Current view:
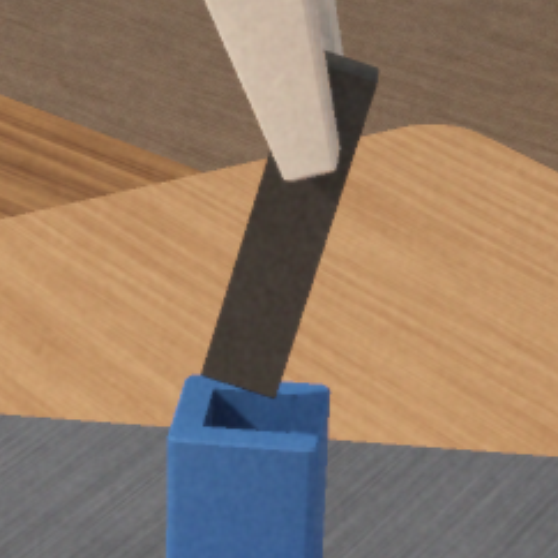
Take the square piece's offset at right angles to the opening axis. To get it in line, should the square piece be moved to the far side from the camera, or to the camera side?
To the far side from the camera, 3.8 mm.

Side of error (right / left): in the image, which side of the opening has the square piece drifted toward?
Left

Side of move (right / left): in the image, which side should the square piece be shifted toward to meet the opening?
Right

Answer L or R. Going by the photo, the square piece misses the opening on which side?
L

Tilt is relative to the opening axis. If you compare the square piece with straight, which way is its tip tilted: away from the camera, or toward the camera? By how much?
Toward the camera, 9 degrees

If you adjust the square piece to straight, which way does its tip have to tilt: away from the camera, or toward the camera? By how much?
Away from the camera, 9 degrees

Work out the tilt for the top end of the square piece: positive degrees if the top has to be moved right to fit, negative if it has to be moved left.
-16°

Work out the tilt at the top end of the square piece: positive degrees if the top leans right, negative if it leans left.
+16°
